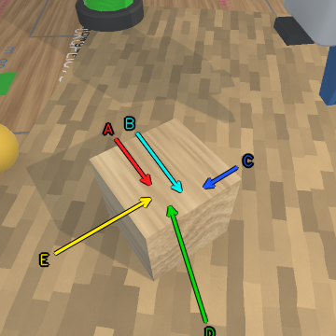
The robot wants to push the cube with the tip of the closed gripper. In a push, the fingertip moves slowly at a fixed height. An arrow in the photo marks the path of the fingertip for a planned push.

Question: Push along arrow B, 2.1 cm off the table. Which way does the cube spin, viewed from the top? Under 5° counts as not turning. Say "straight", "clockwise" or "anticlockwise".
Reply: clockwise
